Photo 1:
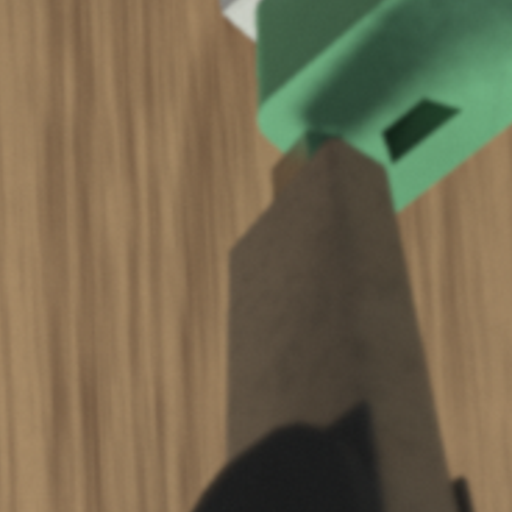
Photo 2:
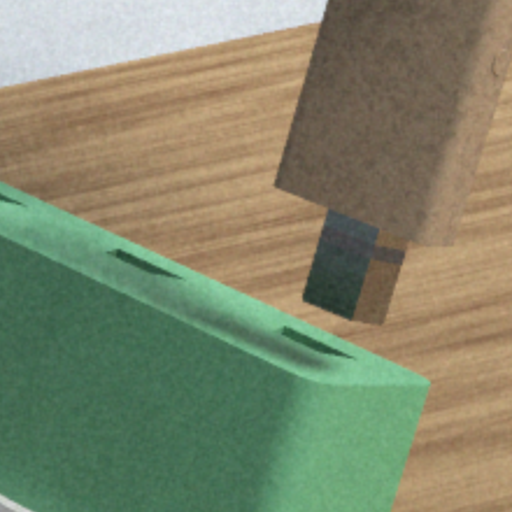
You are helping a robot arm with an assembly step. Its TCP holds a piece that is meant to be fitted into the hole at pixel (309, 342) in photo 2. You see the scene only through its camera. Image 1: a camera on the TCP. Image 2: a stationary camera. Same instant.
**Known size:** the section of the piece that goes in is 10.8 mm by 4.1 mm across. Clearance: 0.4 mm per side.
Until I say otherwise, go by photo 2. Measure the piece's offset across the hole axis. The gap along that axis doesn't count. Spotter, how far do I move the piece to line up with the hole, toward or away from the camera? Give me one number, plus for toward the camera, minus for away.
-14.8 mm
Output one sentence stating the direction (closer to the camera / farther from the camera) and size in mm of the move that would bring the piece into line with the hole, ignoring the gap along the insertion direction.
Move it 14.8 mm farther from the camera.
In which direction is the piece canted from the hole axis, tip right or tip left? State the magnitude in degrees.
0 degrees
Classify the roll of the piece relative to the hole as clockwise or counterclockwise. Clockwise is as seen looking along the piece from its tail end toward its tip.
counterclockwise
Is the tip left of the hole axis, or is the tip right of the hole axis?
right
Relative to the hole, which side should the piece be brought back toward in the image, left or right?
Left
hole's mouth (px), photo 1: [414, 126]
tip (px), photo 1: [301, 156]
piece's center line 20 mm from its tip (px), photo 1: [311, 266]
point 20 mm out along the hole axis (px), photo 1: [440, 225]
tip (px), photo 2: [334, 310]
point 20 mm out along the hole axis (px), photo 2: [356, 184]
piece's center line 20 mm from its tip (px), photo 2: [385, 143]
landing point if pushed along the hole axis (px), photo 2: [316, 371]
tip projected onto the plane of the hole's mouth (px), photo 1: [298, 123]
